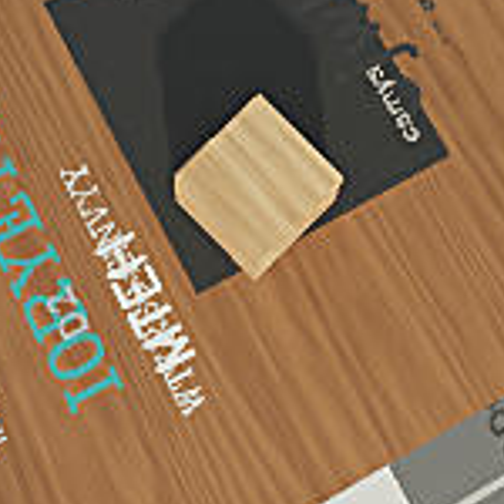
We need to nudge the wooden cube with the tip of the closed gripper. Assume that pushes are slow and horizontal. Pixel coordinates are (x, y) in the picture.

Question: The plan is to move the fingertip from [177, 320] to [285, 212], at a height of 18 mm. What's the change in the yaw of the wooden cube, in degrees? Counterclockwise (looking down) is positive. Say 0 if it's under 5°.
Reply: 24
